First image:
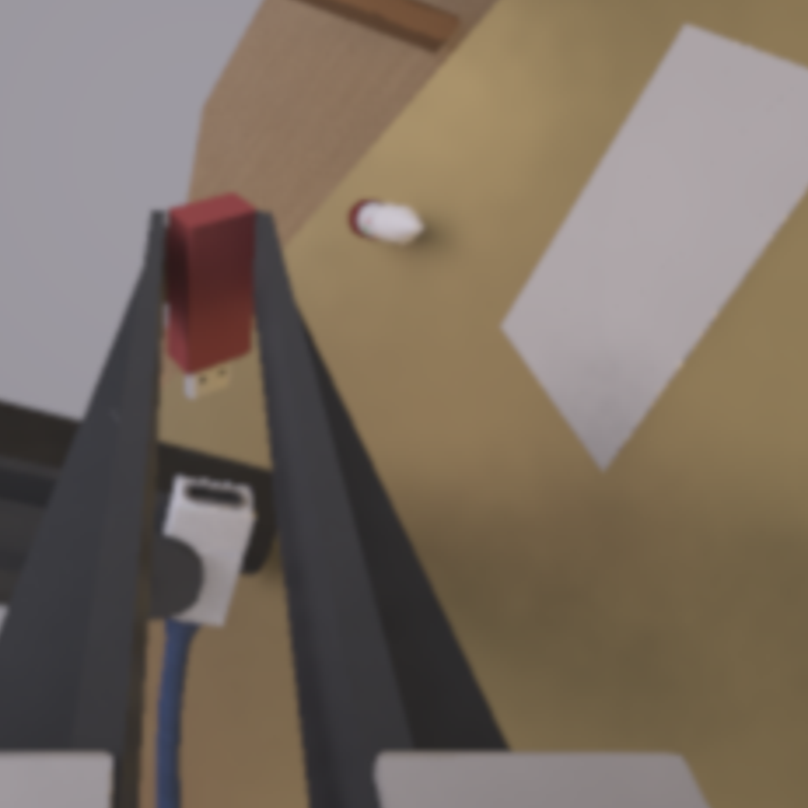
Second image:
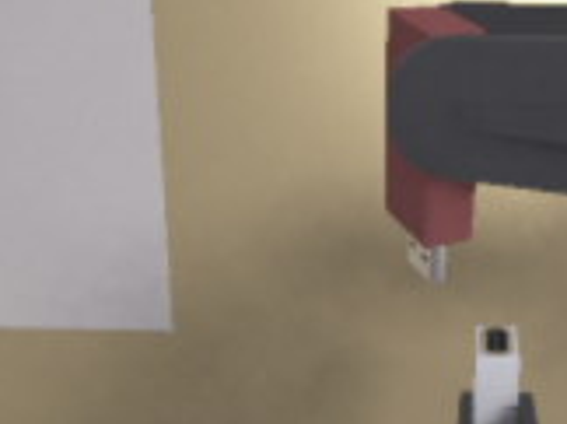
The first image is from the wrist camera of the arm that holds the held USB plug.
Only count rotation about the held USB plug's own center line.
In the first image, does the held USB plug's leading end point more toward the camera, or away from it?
Away

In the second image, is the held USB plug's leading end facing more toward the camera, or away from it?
Away

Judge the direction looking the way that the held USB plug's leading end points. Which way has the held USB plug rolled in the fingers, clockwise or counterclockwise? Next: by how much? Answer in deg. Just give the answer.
30° counterclockwise
